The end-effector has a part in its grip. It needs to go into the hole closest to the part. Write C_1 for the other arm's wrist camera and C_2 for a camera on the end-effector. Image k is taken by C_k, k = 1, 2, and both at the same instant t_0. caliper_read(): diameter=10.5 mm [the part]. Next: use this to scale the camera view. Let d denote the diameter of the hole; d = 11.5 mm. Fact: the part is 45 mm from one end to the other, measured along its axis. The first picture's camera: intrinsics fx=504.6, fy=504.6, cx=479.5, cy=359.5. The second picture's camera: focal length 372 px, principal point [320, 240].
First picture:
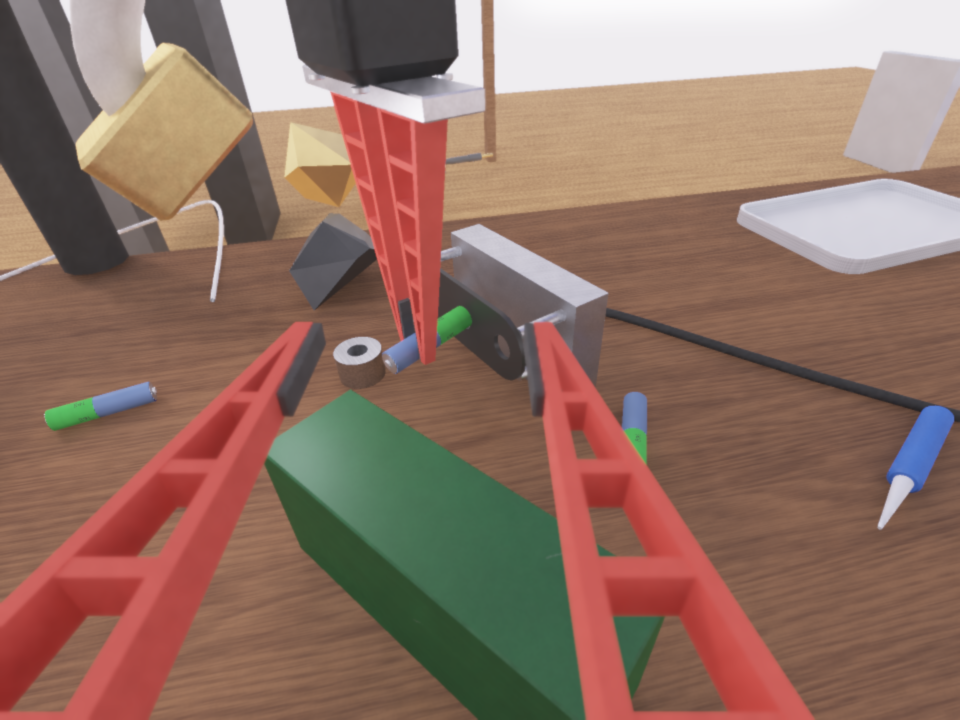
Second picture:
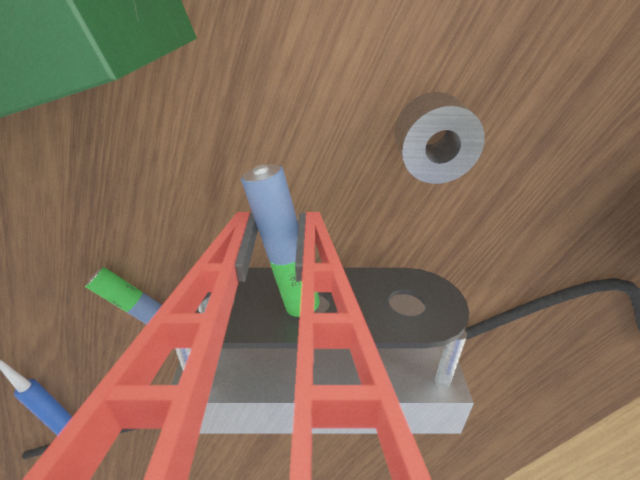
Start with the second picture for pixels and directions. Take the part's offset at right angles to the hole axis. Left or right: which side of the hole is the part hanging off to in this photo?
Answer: left
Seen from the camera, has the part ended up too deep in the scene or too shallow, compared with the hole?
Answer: Too shallow
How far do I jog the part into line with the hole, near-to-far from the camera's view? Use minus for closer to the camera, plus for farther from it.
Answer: +2 mm
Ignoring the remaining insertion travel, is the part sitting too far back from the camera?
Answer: No.
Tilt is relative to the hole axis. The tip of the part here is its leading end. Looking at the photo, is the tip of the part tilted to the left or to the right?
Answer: To the right.
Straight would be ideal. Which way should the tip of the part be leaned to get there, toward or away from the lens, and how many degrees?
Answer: Away from the lens, 3°
